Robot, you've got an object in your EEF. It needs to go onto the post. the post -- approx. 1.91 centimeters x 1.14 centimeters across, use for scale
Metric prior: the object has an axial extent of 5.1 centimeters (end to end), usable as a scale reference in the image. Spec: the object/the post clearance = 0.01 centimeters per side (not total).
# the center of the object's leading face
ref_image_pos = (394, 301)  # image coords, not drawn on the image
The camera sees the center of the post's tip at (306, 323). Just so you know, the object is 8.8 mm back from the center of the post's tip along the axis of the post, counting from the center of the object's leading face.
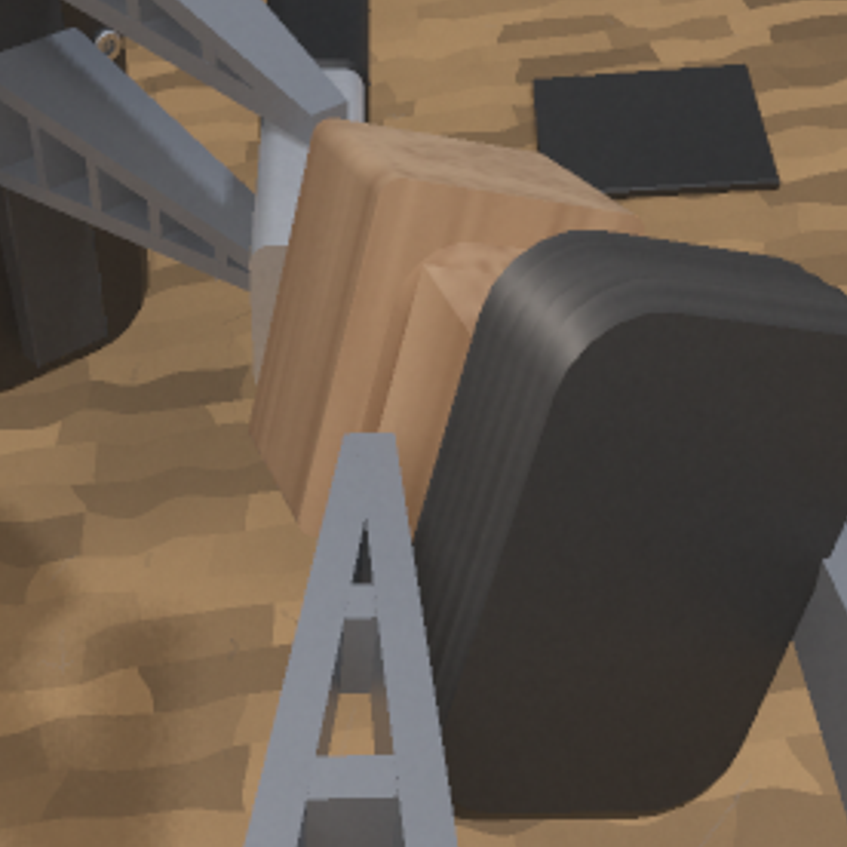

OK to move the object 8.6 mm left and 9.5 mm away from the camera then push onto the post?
No. Swing the object's rear end 17° left and 15° away from the camera, pivoting on its leading end. Roll it 15° counterclockwise, as seen from its rear end. Then make that move, and push it straight on.
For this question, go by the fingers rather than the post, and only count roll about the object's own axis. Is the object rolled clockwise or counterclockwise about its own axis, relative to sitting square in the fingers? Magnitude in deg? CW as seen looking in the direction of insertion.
clockwise, 12°
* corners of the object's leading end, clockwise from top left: (315, 113), (553, 154), (461, 459), (244, 440)
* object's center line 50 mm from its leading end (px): (647, 581)
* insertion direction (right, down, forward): [0.03, -0.75, 0.67]
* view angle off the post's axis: 38°
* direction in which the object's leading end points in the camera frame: [-0.26, -0.52, 0.81]
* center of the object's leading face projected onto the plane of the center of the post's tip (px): (393, 245)
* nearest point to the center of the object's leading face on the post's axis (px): (304, 379)
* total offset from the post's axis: 12.8 mm
